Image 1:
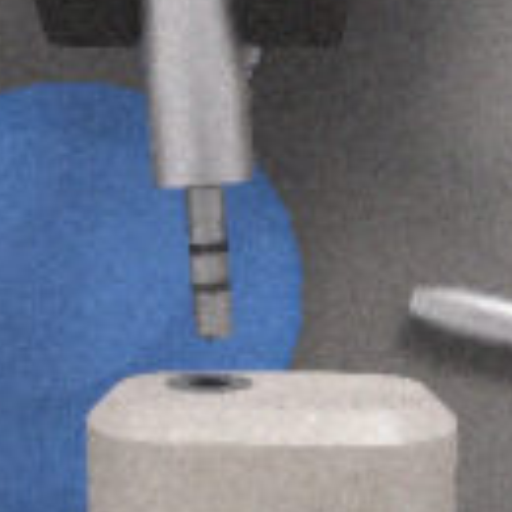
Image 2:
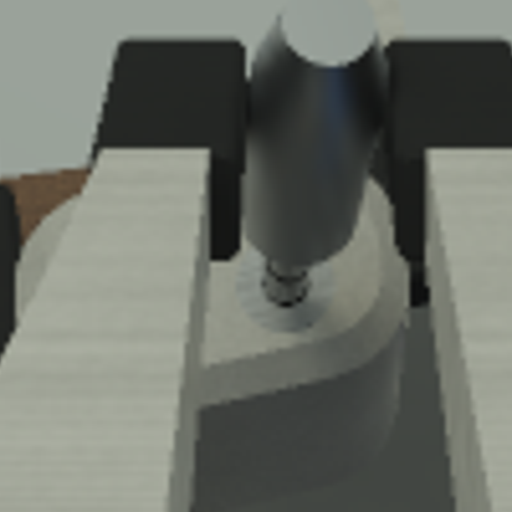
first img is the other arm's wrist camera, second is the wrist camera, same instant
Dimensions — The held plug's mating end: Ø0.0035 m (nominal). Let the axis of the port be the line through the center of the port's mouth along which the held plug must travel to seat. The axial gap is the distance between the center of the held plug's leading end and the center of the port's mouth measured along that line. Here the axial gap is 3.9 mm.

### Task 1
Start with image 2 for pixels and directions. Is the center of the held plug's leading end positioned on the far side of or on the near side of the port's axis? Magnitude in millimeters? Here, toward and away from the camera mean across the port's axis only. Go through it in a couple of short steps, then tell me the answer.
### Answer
Image 2: tip at x=284, y=283, port at x=285, y=283
Image 1: tip at x=214, y=337, port at x=209, y=383
Let g be the gap along the axis, d the offset away from image 2's camera, and s the offset to the right in image 2
s ≈ -0.1 mm
In image 2 it looks 0.1 mm out along the axis: 0.37 g + 0.93 d = 0.1
In image 1 it looks 4.2 mm out along the axis: 0.98 g - 0.21 d + 0.05 s = 4.2
Solving: g = 4.0 mm, d = -1.5 mm
=> 1.5 mm to the near side

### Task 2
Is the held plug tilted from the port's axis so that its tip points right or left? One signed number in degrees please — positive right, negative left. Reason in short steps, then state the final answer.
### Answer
Tip at x=284, y=283
30 mm back along its center line: x=314, y=104
If it were straight, that would be at x=281, y=104
The difference has a component of 33.7 px right
At about 15.03 px/mm, that's 33.7 / 15.03 = 2.2 mm
Its back end leans asin(2.2 / 30) = 4° that way, so its tip points left
=> -4

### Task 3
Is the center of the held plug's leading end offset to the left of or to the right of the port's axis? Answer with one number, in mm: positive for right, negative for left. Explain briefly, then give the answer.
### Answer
Tip at x=284, y=283, port at x=285, y=283
Gap along the axis ≈ 3.9 mm
Pushed straight in, it lands at x=284, y=302
Its miss has a component of 1.5 px left
Scale that way ≈ 12.44 px/mm
Offset = 1.5 / 12.44 = 0.1 mm
=> -0.1
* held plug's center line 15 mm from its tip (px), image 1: x=203, y=170
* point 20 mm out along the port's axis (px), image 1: x=209, y=159
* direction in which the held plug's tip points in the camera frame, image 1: [0.06, 0.99, 0.15]
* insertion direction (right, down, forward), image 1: [-0.01, 0.99, 0.17]
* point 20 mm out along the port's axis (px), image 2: x=284, y=174
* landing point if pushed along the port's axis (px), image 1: x=214, y=380
